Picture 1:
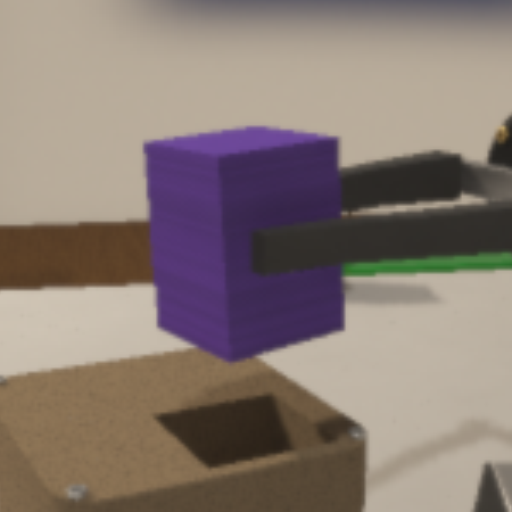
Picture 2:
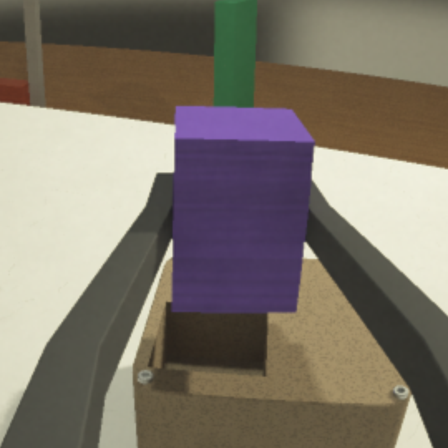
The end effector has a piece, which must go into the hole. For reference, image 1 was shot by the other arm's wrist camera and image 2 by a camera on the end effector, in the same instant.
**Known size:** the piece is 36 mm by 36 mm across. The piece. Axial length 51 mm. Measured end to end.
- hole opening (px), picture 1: [243, 428]
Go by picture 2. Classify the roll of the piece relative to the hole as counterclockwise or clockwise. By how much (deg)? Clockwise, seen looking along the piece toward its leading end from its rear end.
counterclockwise, 8°
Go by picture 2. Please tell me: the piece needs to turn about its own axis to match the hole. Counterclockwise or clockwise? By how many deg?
clockwise, 8°
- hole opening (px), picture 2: [212, 336]
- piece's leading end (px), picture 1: [249, 329]
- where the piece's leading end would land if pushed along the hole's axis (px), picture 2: [227, 346]
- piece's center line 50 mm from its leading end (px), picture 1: [239, 143]
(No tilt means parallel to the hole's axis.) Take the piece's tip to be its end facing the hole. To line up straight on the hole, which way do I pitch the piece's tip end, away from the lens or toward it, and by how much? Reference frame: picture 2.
Away from the lens, 3°
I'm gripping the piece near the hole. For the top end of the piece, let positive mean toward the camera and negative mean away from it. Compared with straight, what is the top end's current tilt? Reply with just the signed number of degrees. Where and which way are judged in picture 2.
-3
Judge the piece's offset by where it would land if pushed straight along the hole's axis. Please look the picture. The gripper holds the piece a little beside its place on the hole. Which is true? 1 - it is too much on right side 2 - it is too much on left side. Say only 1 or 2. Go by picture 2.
1
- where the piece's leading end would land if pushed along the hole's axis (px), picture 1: [249, 417]
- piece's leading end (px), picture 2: [230, 281]
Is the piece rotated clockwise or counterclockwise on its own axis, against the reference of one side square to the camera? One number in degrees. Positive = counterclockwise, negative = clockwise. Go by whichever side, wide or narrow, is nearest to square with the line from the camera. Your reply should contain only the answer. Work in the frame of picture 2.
6
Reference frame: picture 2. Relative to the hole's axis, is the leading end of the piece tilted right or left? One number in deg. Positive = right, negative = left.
-1
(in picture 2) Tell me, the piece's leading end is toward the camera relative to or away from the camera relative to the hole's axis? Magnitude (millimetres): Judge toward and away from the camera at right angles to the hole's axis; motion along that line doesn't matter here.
toward, 5 mm
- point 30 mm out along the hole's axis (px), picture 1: [243, 321]
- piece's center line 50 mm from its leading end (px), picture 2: [239, 125]
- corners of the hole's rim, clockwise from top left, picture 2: [165, 301], [268, 308], [266, 376], [147, 366]
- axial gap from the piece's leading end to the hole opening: 26 mm
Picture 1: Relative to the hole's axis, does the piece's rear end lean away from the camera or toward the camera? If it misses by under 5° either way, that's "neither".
neither
